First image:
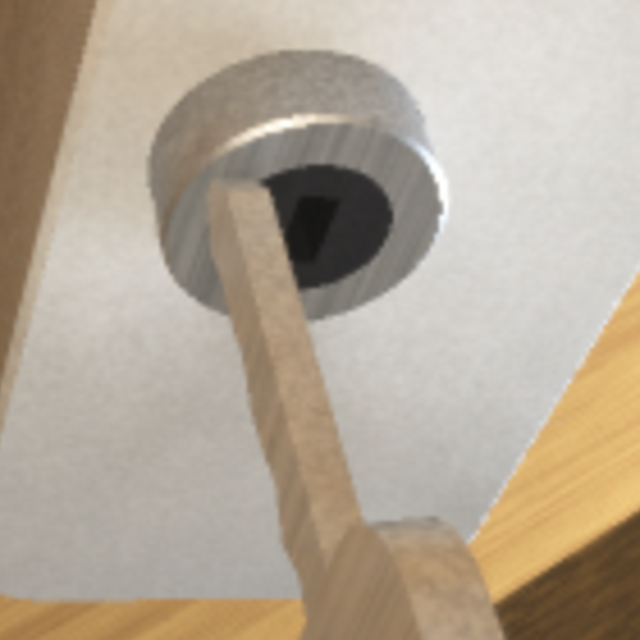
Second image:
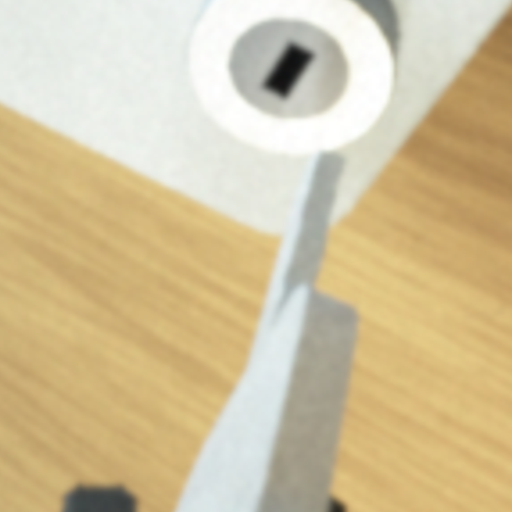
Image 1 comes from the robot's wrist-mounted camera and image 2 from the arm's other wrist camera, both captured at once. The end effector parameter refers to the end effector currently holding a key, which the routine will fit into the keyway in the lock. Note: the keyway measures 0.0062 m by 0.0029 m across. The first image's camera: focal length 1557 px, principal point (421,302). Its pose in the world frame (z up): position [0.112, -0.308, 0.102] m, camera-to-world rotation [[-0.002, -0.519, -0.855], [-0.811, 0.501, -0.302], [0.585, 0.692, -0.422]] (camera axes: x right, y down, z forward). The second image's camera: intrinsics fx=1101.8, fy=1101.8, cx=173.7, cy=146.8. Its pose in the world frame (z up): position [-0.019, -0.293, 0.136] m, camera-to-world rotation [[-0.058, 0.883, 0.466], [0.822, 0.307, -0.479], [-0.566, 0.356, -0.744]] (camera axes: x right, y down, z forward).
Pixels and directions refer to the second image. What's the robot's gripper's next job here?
Swing the key's back end 2 degrees to the right and 3 degrees away from the viewer, pivoting on its leading end. Twist it 6 degrees clockwise, as seen from its back end. Move the key 5 mm to the left and 7 mm toward the viewer. Then slide it straight in.
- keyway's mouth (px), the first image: (307,229)
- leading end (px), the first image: (229,189)
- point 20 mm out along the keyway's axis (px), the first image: (368,460)
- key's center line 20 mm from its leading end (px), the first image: (298,446)
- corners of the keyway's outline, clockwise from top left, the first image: (300,194), (340,198), (313,263), (274,259)
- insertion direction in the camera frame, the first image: [-0.23, -0.73, 0.64]
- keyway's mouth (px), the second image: (288,70)
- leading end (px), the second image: (326,157)
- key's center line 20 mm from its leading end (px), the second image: (292,289)
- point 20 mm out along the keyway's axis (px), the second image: (253,202)
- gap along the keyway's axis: 3 mm
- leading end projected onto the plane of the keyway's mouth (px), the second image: (329,141)
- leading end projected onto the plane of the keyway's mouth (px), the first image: (223,162)
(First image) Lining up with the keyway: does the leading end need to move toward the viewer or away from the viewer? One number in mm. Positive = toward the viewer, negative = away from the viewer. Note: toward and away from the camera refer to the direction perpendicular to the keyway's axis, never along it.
-8
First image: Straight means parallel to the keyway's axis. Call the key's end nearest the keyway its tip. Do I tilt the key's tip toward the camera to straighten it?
No.
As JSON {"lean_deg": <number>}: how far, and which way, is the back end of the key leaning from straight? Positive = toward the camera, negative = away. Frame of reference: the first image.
{"lean_deg": -4}
